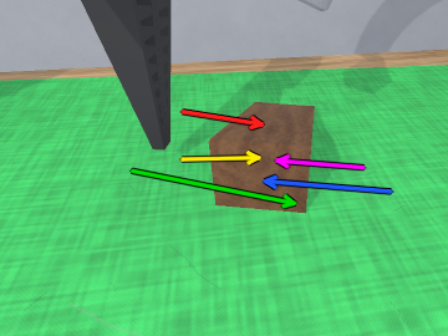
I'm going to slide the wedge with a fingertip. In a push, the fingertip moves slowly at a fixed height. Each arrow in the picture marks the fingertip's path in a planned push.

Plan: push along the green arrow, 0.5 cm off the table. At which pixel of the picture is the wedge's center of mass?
(271, 144)

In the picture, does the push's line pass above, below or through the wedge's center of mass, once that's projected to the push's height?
Below it

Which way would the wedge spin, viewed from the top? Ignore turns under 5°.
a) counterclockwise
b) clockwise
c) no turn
a
